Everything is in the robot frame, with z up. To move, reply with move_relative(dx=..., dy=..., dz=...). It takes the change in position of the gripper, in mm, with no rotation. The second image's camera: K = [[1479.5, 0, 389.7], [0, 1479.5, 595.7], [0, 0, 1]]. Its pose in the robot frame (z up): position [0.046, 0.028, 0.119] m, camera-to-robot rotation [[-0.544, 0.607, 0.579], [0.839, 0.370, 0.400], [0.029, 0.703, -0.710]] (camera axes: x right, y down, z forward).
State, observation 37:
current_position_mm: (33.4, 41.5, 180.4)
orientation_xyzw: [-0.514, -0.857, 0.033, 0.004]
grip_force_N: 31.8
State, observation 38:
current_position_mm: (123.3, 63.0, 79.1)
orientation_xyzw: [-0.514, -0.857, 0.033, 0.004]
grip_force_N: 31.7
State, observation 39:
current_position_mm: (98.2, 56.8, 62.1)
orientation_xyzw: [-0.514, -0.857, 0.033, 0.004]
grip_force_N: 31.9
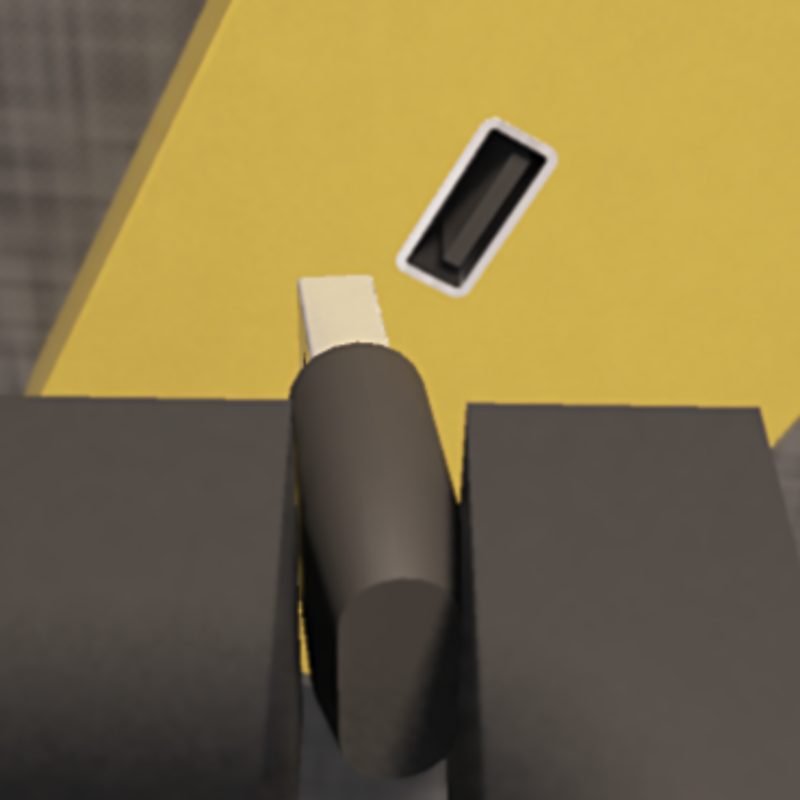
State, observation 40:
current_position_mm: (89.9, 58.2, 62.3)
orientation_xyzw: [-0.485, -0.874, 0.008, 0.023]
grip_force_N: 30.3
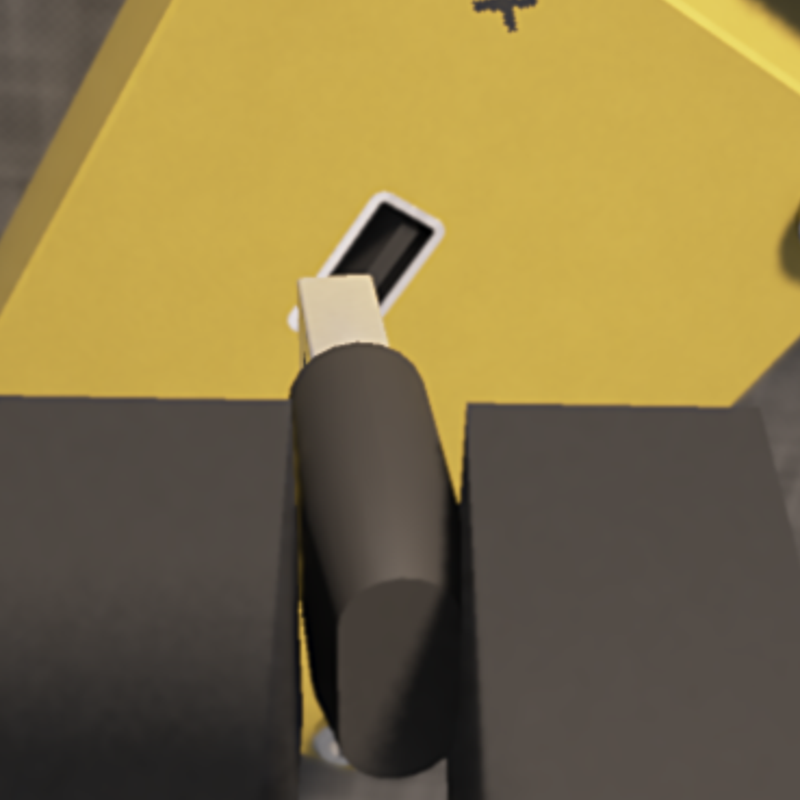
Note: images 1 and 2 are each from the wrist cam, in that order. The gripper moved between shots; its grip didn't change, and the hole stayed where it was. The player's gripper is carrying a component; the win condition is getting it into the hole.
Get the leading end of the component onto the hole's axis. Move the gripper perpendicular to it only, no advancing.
move_relative(dx=3.7, dy=4.8, dz=0.0)
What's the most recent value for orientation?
[-0.485, -0.874, 0.008, 0.023]
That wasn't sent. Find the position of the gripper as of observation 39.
(98.2, 56.8, 62.1)
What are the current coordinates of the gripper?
(89.9, 58.2, 62.3)
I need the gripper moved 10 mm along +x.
move_relative(dx=10.0, dy=0.0, dz=0.0)
